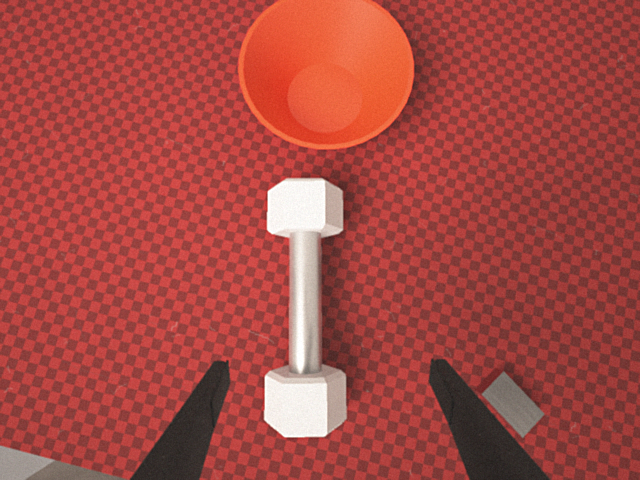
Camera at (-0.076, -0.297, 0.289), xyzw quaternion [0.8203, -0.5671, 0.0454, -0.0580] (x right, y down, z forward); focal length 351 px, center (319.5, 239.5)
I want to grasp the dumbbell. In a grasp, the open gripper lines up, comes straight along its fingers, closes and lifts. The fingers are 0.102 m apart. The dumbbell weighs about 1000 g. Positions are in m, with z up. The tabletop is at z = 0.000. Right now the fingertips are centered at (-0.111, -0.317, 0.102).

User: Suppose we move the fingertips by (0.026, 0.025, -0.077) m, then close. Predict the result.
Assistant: It's held firmly, and lifts cleanly.

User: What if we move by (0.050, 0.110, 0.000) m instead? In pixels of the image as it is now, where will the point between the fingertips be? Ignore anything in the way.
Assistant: (172, 207)

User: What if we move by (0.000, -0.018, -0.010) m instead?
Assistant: (361, 378)

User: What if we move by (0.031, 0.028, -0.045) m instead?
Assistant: (303, 293)

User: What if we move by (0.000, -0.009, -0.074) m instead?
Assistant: (337, 352)

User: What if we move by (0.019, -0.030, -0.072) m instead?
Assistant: (374, 337)

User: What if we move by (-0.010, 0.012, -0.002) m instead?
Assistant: (301, 381)

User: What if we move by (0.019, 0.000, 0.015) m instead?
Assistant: (345, 337)

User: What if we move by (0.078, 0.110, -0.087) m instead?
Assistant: (231, 200)
